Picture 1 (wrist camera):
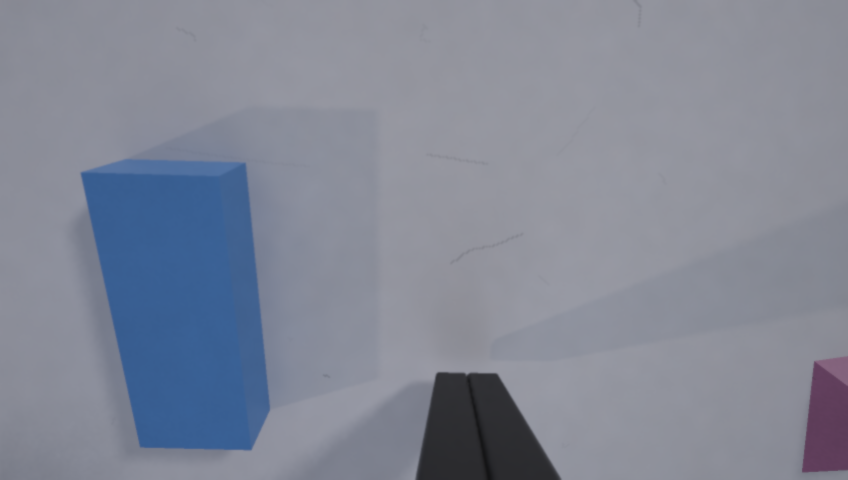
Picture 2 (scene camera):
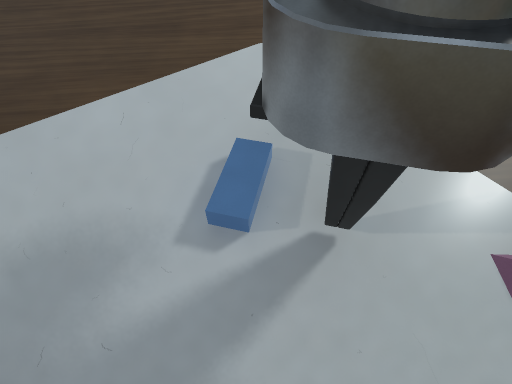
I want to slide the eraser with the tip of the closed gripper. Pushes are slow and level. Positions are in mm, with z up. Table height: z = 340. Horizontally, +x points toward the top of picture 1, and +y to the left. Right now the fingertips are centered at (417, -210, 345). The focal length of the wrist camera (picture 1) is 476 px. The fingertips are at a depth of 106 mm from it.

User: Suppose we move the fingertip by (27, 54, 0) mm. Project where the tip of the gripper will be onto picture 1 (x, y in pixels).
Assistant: (206, 267)

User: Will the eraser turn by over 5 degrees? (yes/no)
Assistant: yes

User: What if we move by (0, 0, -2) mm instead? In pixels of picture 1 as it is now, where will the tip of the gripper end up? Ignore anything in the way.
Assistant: (465, 374)

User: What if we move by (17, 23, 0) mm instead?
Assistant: (361, 313)
